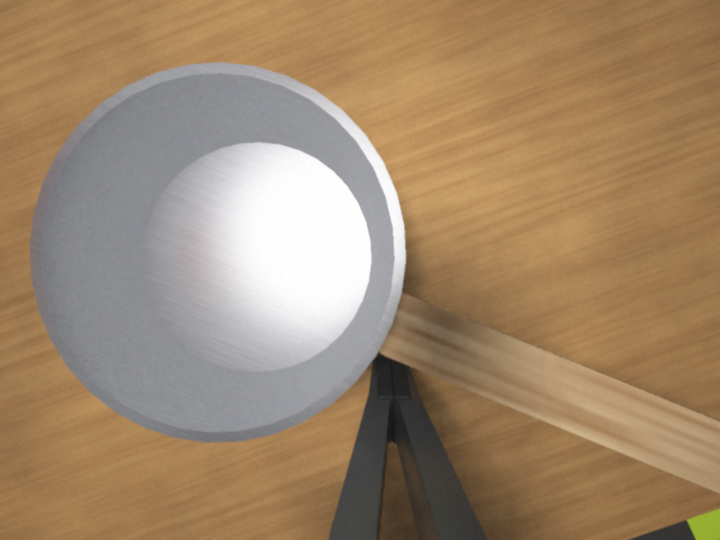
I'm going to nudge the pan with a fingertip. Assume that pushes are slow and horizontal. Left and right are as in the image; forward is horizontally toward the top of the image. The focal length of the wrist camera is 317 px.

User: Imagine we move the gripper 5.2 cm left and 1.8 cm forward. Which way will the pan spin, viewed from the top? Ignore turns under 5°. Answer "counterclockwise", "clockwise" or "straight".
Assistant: clockwise

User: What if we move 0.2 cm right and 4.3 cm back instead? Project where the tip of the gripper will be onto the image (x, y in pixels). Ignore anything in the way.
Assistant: (393, 475)
